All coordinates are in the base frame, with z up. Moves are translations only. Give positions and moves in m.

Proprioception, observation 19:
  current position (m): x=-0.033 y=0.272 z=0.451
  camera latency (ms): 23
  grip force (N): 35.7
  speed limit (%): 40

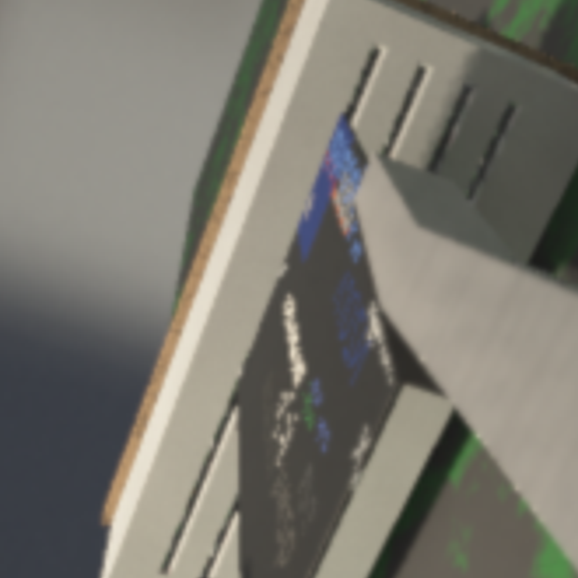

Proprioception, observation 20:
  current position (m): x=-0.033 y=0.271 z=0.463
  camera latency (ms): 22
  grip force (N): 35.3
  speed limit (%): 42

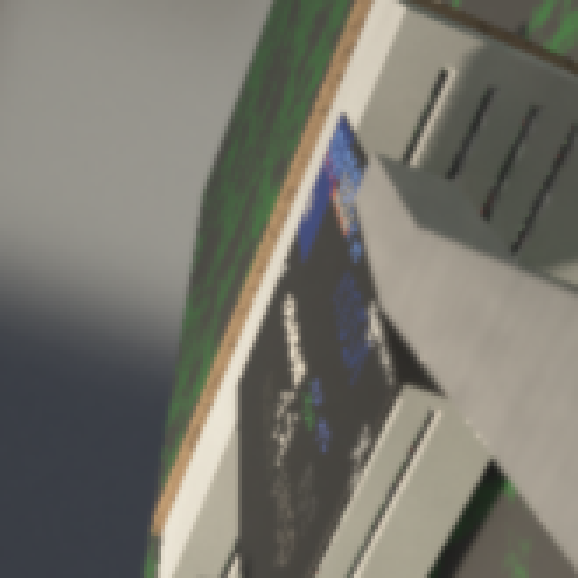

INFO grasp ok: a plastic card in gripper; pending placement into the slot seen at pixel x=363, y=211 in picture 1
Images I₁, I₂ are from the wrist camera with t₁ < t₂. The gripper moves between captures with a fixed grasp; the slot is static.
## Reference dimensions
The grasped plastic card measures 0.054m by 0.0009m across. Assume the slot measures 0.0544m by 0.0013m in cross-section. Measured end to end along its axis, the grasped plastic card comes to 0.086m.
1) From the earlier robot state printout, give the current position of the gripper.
x=-0.033 y=0.271 z=0.463
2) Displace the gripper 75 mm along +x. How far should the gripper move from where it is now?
x=0.075 y=0.000 z=0.000
